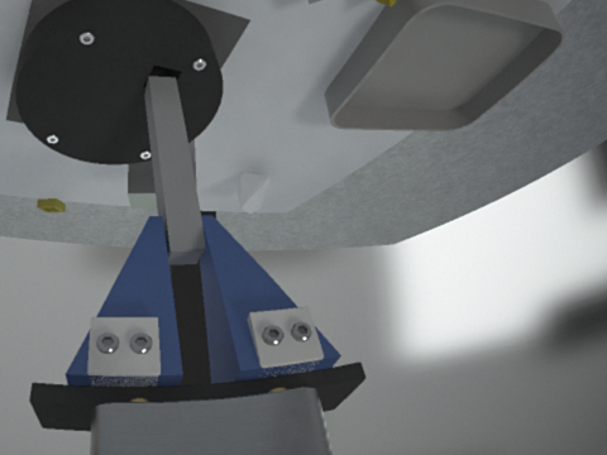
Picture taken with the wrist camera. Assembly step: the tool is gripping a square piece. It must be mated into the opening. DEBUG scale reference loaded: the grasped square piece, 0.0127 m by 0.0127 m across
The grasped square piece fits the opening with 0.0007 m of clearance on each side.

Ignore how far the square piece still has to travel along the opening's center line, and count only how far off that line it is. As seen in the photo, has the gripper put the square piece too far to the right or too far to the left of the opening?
It has put it too far to the left.

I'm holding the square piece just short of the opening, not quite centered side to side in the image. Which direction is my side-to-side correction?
Rightward.

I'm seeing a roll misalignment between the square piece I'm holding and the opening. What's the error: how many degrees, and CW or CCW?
12° CCW

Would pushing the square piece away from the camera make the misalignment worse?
Yes

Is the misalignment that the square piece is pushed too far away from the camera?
Yes

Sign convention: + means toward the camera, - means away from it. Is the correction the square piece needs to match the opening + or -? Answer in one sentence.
The correction is +.

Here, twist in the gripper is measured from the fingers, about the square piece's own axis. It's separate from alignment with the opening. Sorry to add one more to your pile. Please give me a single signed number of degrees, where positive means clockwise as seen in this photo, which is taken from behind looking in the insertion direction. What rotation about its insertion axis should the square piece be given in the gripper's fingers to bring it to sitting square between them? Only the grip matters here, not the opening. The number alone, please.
-6

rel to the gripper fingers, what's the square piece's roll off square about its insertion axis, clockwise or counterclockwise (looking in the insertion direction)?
clockwise
